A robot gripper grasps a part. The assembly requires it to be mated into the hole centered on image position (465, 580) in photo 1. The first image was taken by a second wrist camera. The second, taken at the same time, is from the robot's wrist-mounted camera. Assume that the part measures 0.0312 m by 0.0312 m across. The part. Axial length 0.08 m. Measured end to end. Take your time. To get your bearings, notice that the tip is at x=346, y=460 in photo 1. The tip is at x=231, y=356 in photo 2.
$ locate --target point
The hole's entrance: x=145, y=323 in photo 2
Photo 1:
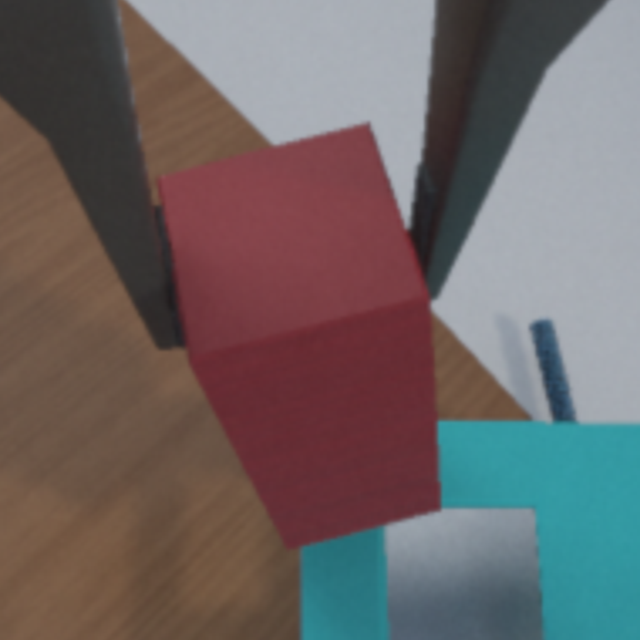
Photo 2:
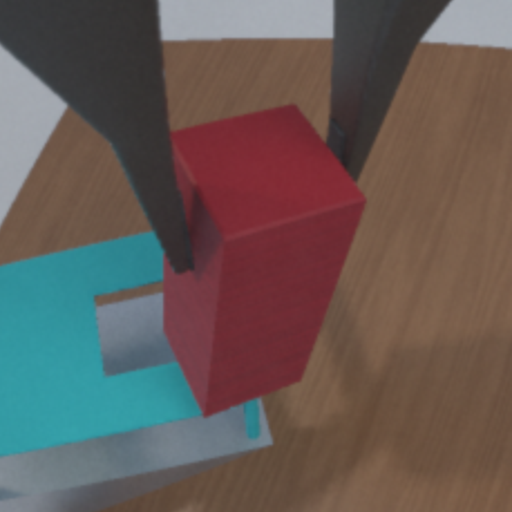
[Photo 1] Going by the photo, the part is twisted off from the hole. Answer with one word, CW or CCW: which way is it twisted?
CCW
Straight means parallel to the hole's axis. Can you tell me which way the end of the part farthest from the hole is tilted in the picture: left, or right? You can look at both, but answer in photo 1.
Left
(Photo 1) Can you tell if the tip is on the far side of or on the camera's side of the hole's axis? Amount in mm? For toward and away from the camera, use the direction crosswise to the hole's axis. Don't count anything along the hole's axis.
far side, 14.3 mm
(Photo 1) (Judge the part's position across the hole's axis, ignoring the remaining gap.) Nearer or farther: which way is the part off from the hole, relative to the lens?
Farther
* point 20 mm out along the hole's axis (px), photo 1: x=481, y=552
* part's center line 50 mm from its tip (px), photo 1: x=314, y=341
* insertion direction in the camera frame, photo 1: [0.00, 0.39, 0.92]
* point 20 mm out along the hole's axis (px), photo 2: x=134, y=289
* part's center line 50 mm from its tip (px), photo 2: x=248, y=254
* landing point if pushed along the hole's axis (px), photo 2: x=232, y=368
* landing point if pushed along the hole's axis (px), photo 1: x=345, y=474
